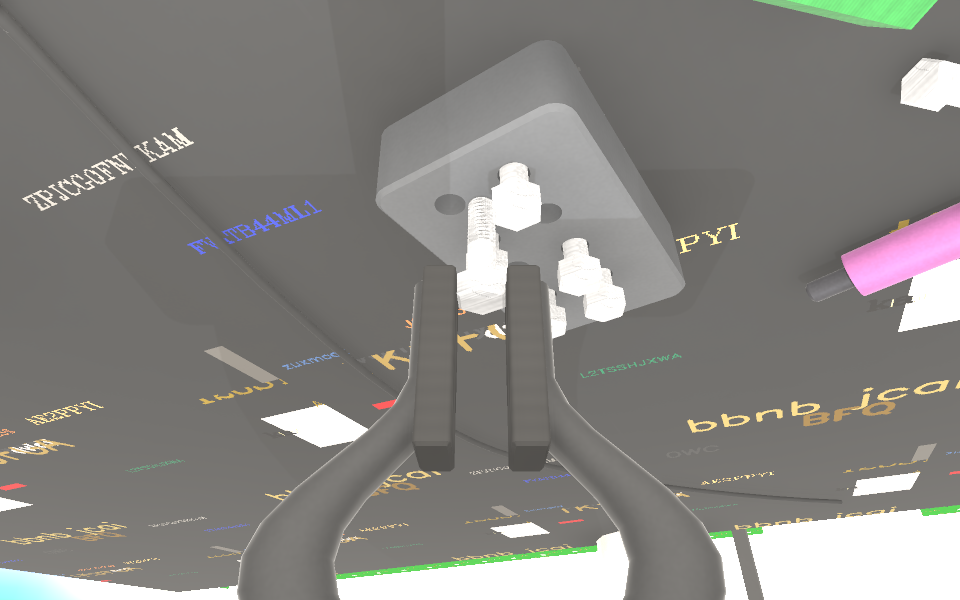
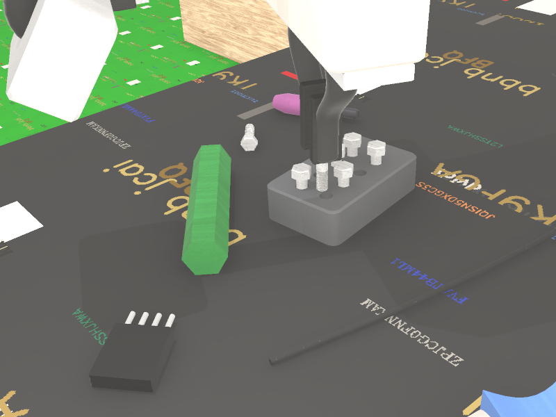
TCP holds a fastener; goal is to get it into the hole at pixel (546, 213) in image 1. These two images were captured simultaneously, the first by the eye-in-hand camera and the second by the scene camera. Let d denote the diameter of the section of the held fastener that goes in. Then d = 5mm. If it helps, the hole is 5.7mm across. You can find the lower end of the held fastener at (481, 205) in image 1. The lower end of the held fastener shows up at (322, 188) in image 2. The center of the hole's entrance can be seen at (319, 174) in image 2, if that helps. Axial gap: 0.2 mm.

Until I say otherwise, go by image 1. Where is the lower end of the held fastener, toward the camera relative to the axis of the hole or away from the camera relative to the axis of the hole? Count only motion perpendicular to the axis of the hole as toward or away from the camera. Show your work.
Image 1: tip at (481, 205), hole at (546, 213)
Image 2: tip at (322, 188), hole at (319, 174)
Let g be the gap along the axis, d the offset away from image 1's camera, and s the offset to the right in image 1
s ≈ -11.8 mm
In image 1 it looks -3.0 mm out along the axis: 0.76 g + 0.65 d + 0.05 s = -3.0
In image 2 it looks 0.9 mm across the axis (right is positive): 0.92 d - 0.39 s = 0.9
Solving: g = 0.3 mm, d = -4.0 mm
Answer: Toward

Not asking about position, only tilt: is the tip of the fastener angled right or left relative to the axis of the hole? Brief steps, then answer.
Tip at (481, 205)
20 mm back along its center line: (481, 298)
If it were straight, that would be at (484, 297)
The difference has a component of 3.5 px left
At about 6.14 px/mm, that's 3.5 / 6.14 = 0.6 mm
Its back end leans asin(0.6 / 20) = 2° that way, so its tip points right
Answer: Right

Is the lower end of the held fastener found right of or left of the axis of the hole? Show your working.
Tip at (481, 205), hole at (546, 213)
Gap along the axis ≈ 0.2 mm
Pushed straight in, it lands at (481, 204)
Its miss has a component of 64.4 px left
Scale that way ≈ 5.47 px/mm
Offset = 64.4 / 5.47 = 11.8 mm
Answer: Left

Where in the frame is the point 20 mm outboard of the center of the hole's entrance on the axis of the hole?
(557, 304)

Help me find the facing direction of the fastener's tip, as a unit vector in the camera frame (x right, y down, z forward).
[0.00, -0.84, 0.54]

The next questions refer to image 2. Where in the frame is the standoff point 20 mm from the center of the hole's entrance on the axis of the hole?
(318, 134)

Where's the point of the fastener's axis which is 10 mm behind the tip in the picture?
(322, 168)

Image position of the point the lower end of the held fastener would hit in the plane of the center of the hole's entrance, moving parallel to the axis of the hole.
(322, 189)
